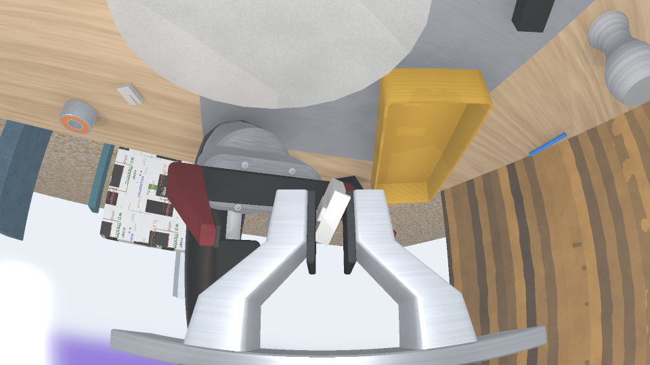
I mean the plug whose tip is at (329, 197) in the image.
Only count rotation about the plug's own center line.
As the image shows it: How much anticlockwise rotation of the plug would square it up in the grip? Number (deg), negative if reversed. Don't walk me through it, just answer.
23
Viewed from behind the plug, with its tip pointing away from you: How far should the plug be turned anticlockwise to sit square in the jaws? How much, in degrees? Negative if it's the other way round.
23
